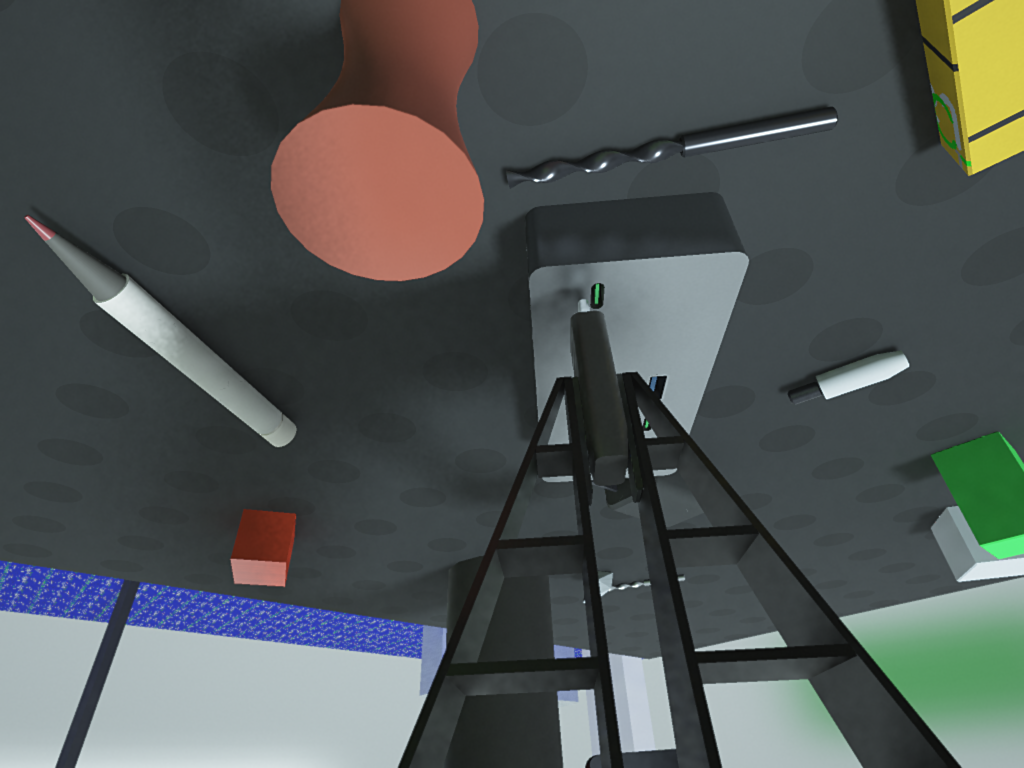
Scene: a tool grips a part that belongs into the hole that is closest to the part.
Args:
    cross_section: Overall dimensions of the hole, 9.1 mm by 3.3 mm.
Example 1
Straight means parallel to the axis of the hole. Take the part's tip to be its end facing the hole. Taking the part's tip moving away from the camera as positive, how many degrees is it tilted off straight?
2°
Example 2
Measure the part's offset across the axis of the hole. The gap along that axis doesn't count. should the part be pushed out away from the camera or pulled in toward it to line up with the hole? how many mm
pulled in toward the camera, 1.3 mm
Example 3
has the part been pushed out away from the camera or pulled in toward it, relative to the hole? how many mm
pushed out away from the camera, 1.3 mm
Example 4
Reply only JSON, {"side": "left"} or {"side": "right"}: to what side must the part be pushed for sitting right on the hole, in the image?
{"side": "right"}
